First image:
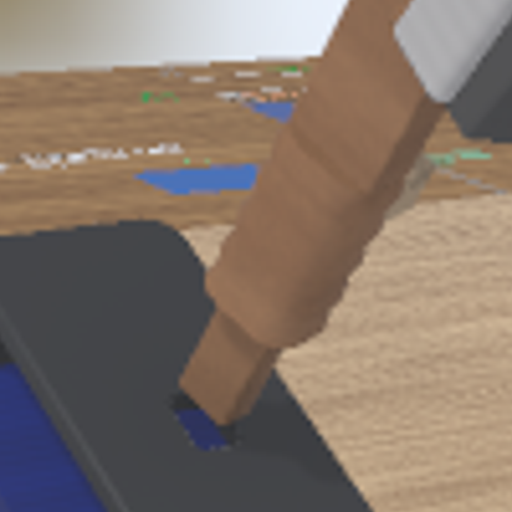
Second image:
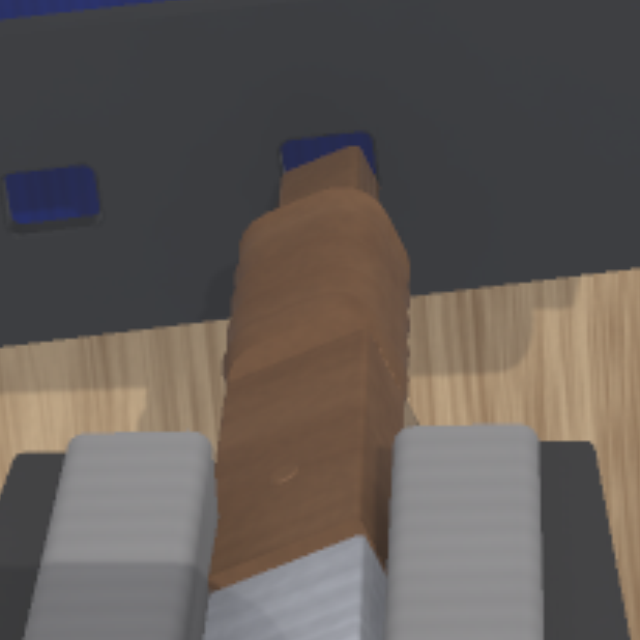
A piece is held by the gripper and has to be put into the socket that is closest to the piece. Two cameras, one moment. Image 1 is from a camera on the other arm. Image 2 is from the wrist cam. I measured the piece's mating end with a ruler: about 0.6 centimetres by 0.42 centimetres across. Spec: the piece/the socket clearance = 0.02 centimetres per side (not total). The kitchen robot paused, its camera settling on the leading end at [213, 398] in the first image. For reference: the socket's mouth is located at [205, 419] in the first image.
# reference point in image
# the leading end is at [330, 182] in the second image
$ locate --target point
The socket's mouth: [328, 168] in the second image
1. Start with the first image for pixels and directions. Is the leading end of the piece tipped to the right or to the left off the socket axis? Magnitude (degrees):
4° left
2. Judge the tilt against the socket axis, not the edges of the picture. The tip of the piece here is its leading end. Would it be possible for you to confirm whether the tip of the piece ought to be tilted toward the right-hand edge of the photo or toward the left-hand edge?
It ought to be tilted toward the right-hand edge.
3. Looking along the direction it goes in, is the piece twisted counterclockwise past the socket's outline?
Yes.
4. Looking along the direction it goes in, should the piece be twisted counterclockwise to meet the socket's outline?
No.
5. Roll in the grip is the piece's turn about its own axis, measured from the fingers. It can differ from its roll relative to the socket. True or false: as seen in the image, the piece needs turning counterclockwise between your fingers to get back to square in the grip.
False
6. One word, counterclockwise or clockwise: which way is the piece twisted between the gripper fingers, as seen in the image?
counterclockwise
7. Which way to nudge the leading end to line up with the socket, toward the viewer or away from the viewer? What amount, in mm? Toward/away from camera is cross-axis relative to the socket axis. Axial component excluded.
0.1 mm toward
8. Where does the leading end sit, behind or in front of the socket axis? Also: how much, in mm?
0.1 mm behind
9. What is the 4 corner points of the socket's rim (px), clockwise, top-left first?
[167, 397], [209, 390], [243, 441], [200, 449]
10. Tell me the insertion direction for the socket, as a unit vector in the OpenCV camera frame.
[-0.32, 0.60, 0.74]
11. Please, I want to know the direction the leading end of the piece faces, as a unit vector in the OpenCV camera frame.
[-0.37, 0.56, 0.74]
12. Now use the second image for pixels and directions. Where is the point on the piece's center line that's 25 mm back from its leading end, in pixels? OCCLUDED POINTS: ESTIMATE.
[318, 351]
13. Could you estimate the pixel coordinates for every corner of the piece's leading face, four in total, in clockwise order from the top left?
[278, 173], [357, 140], [382, 191], [304, 223]
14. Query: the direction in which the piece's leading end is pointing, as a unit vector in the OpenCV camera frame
[-0.04, -0.36, 0.93]
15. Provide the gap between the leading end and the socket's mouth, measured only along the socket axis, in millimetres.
2.6
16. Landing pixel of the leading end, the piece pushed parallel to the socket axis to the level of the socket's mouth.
[330, 168]
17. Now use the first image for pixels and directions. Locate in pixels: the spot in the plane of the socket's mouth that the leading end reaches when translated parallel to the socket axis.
[204, 418]
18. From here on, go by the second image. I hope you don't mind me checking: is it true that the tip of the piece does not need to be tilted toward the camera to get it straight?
Yes
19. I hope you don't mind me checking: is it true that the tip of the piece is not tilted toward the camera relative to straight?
No
